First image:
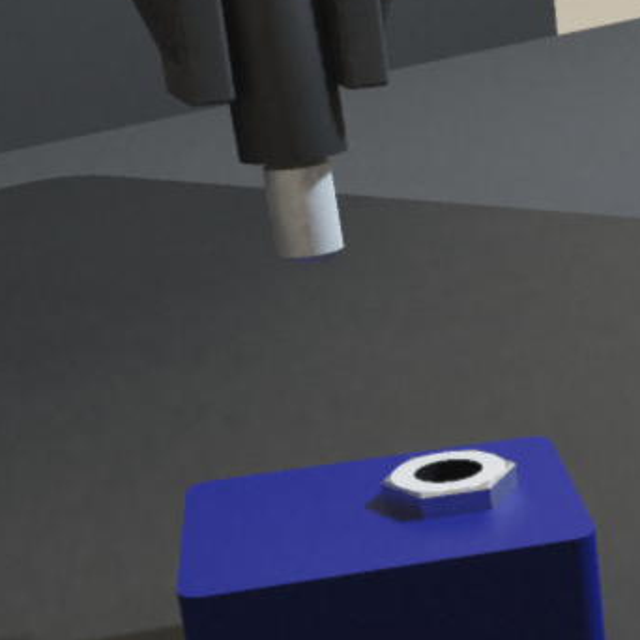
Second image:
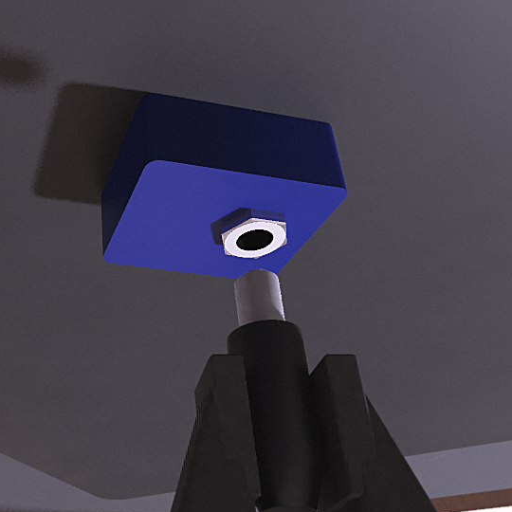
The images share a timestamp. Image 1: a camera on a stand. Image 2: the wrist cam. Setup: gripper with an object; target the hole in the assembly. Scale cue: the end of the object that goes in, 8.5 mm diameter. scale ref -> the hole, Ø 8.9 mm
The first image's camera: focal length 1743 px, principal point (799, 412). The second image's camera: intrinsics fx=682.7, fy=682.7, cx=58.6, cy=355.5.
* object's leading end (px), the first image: (312, 259)
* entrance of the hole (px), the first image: (448, 471)
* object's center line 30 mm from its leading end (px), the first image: (273, 30)
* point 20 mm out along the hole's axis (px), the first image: (430, 322)
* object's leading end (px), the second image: (255, 277)
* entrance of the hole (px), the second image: (254, 240)
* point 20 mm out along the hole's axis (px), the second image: (265, 310)
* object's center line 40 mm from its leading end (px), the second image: (281, 469)
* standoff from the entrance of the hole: 25.2 mm
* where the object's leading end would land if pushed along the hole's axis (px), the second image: (240, 179)
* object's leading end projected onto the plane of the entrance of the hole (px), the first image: (336, 437)
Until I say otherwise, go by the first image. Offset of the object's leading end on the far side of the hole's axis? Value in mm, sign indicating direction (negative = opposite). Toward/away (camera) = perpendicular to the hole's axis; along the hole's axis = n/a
19.4
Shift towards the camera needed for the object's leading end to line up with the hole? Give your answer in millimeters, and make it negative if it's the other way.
19.4
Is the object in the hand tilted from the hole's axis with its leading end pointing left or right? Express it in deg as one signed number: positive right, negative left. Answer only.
1.6
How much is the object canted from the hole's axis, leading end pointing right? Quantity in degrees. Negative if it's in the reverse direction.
1.6
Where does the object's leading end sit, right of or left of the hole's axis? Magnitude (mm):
left, 13.8 mm
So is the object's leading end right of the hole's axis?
no
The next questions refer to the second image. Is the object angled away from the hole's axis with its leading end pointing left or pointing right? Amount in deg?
right, 0.7°
